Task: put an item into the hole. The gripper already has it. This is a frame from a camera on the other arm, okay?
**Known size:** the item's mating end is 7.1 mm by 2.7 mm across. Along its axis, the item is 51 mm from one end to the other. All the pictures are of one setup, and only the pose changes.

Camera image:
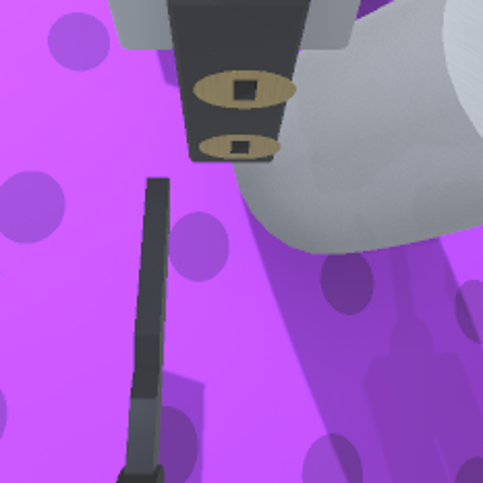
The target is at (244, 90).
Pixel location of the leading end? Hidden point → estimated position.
(158, 179)
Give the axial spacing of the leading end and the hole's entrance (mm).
11.0 mm

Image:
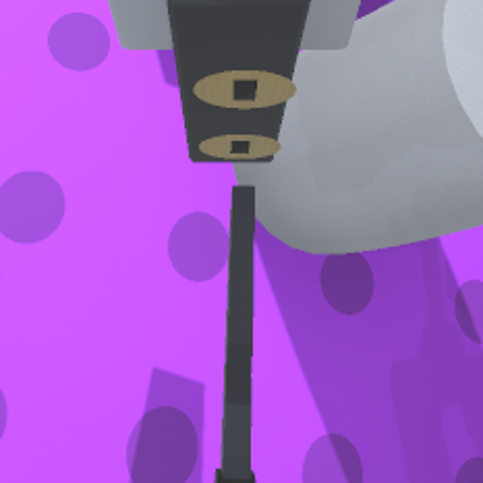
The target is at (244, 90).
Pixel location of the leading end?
(243, 187)
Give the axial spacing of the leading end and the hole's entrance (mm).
11.6 mm

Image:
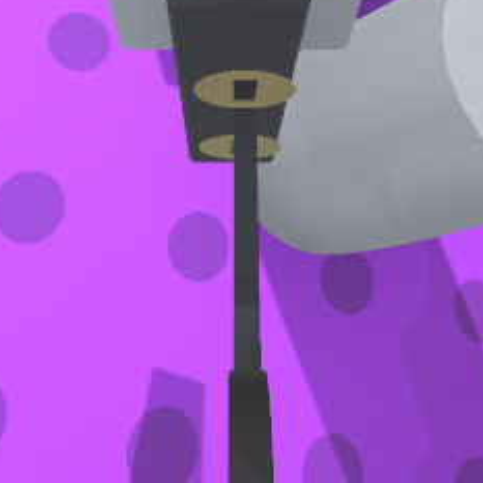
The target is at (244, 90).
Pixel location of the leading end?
(244, 110)
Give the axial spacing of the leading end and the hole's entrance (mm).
2.7 mm

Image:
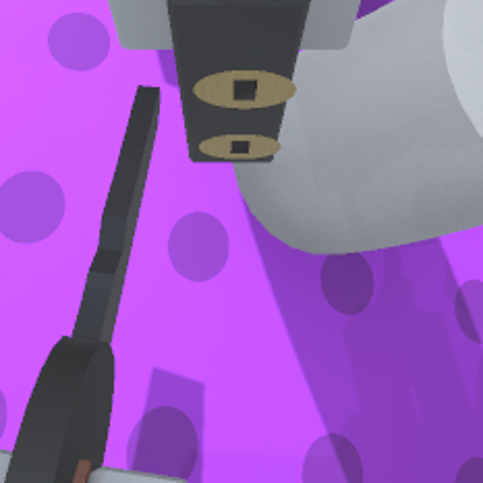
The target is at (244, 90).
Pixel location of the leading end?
(149, 90)
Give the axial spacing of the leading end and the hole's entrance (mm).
0.9 mm

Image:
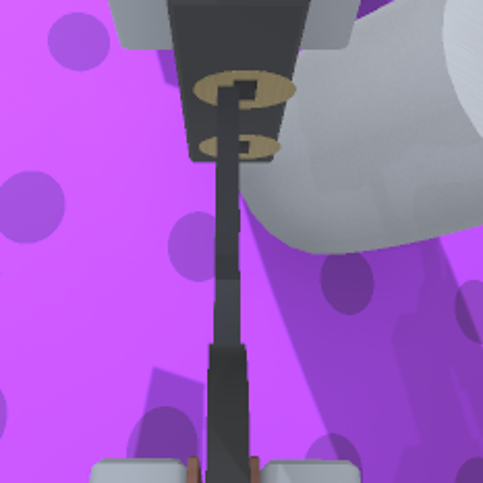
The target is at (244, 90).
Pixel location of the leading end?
(228, 89)
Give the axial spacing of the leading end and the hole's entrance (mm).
0.4 mm

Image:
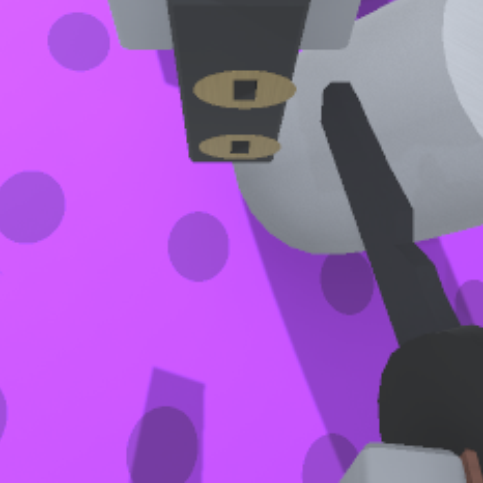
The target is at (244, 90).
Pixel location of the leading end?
(336, 85)
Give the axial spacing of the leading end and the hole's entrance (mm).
0.6 mm

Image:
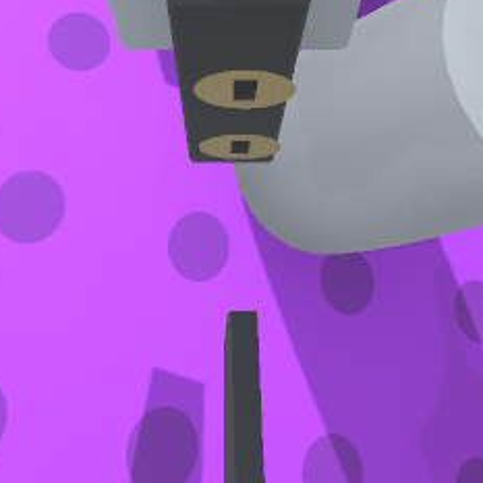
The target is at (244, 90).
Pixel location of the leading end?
(242, 311)
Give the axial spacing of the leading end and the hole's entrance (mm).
25.8 mm

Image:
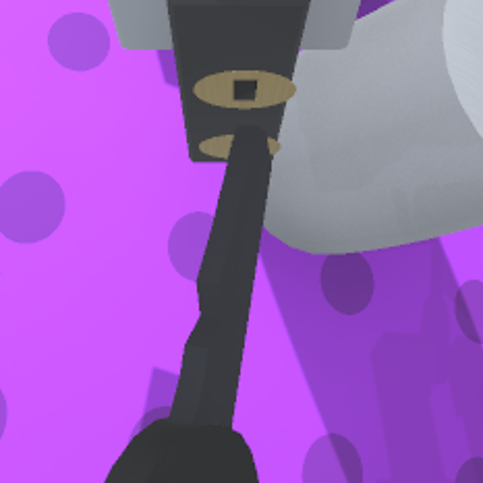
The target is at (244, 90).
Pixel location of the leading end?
(251, 128)
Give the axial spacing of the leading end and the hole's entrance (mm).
7.3 mm
